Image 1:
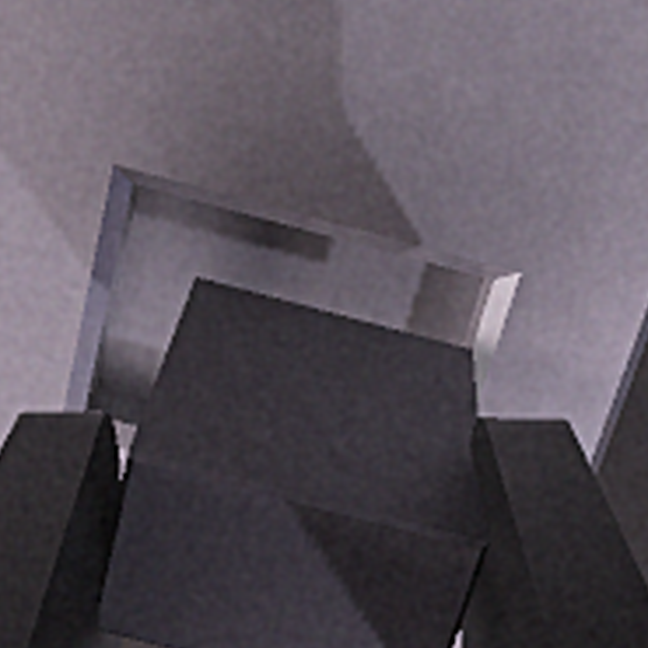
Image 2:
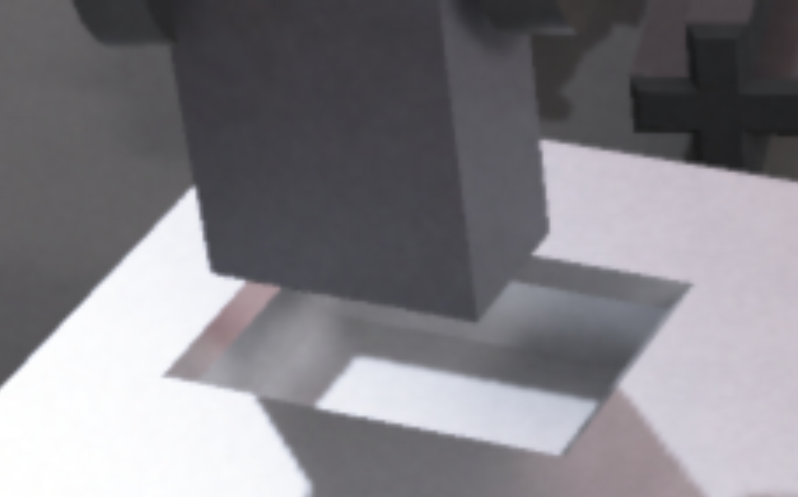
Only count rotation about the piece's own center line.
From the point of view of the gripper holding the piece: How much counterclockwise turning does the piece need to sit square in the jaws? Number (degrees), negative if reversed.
13

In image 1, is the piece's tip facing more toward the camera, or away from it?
away

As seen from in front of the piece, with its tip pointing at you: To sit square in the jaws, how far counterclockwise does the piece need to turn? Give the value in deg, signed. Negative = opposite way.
-13

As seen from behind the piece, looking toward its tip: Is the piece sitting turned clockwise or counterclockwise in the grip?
clockwise
